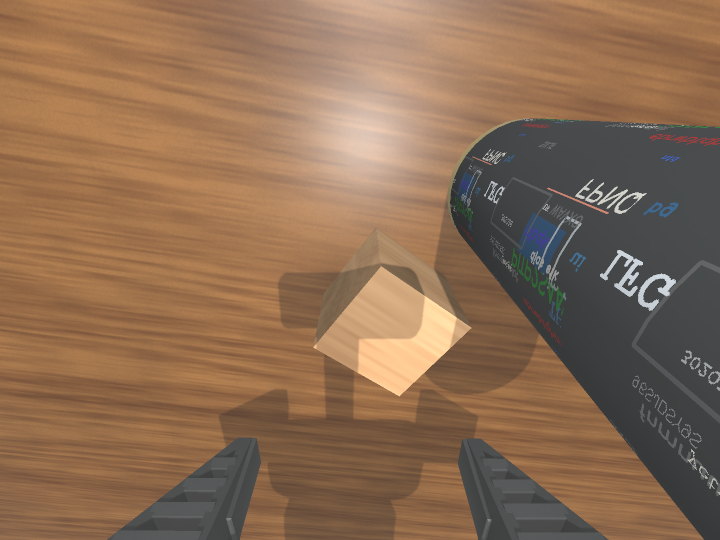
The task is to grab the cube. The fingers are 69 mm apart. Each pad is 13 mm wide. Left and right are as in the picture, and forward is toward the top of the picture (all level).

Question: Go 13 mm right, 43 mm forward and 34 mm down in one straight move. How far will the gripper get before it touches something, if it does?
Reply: About 41 mm
